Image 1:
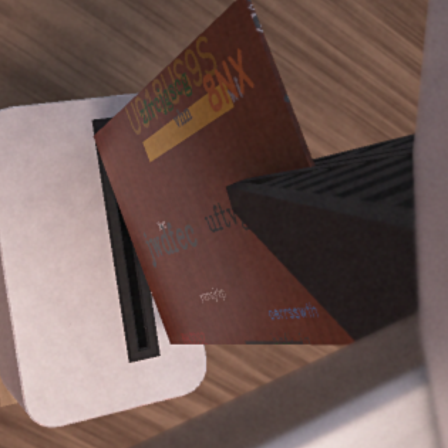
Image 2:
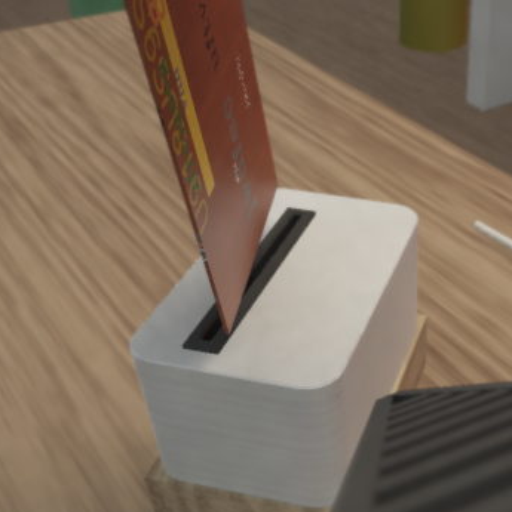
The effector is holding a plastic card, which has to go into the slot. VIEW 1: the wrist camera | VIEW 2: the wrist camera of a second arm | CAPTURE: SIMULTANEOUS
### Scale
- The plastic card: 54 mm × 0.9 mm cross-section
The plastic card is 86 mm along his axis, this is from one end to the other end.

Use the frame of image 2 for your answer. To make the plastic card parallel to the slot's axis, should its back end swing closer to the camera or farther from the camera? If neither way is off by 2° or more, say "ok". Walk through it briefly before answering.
Tip at (254, 253)
50 mm back along its center line: (205, 52)
If it were straight, that would be at (224, 38)
The difference has a component of 10.1 px closer to the camera
At about 1.76 px/mm, that's 10.1 / 1.76 = 5.7 mm
Its back end leans asin(5.7 / 50) = 7° that way, so its tip points farther from the camera
Final answer: farther

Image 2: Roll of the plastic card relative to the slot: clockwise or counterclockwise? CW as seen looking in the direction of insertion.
counterclockwise

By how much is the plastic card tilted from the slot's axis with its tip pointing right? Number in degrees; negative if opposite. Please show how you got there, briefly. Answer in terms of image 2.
Tip at (254, 253)
50 mm back along its center line: (205, 52)
If it were straight, that would be at (224, 38)
The difference has a component of 20.2 px left
At about 5.3 px/mm, that's 20.2 / 5.3 = 3.8 mm
Its back end leans asin(3.8 / 50) = 4° that way, so its tip points right
Final answer: +4
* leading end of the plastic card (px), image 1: (132, 238)
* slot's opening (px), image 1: (127, 238)
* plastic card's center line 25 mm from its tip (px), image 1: (167, 224)
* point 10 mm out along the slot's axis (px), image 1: (140, 239)
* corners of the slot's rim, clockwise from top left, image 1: (106, 130), (115, 129), (148, 346), (139, 348)
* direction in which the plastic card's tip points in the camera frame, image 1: [-0.33, 0.18, 0.93]
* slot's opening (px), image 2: (256, 269)
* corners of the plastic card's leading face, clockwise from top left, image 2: (273, 189), (277, 189), (231, 330), (227, 330)
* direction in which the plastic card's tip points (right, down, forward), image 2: [0.02, 0.68, 0.74]
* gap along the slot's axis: 4.6 mm
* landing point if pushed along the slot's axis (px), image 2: (256, 269)
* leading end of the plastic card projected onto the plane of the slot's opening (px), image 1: (127, 238)
